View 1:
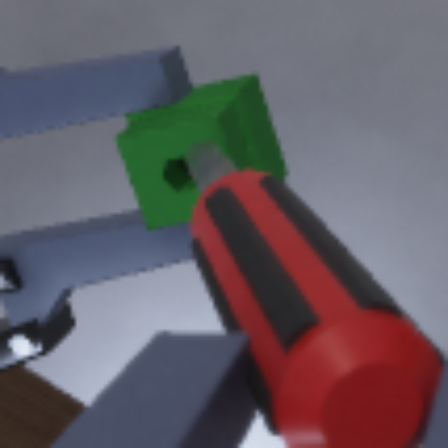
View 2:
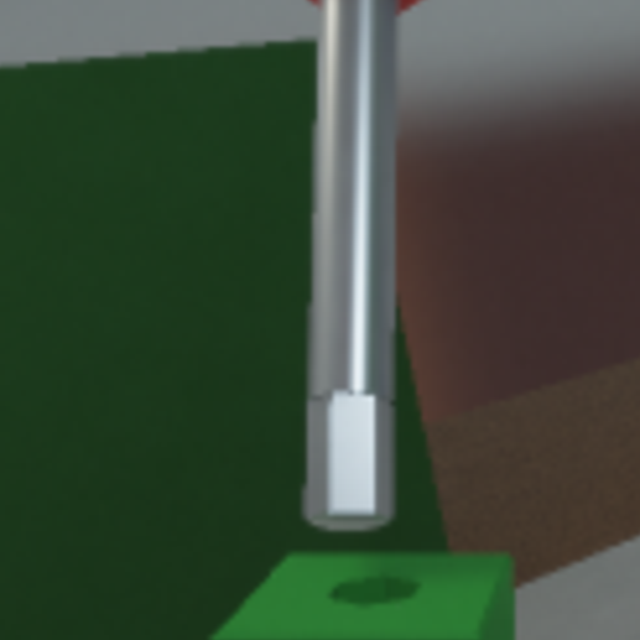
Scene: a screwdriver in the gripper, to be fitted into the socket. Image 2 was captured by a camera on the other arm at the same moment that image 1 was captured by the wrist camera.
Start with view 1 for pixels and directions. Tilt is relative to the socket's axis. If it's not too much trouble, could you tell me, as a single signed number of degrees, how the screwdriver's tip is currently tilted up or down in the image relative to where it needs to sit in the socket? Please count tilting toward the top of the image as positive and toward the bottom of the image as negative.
-8°

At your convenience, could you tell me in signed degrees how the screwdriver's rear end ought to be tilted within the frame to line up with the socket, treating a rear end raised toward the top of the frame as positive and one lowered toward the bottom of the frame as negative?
-8°

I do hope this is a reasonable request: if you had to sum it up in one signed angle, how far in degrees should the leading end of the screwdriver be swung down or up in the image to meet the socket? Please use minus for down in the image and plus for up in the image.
+8°

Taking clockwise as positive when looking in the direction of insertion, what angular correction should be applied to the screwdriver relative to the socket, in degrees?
-13°

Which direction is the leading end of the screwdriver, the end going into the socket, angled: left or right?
left

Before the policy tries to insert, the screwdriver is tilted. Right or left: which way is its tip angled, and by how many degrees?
Left, 25 degrees

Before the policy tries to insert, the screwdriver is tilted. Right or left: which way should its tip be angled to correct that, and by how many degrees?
Right, 25 degrees

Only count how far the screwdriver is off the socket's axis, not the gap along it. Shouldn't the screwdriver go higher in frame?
No

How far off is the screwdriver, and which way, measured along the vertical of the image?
4.7 mm toward the top

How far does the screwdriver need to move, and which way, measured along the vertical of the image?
4.7 mm toward the bottom

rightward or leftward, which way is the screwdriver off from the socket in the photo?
rightward
